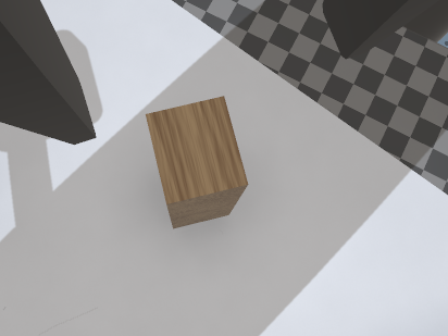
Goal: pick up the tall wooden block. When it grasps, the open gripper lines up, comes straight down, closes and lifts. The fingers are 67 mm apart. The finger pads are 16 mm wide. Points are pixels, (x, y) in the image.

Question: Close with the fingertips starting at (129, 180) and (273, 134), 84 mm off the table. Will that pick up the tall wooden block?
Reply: Yes.
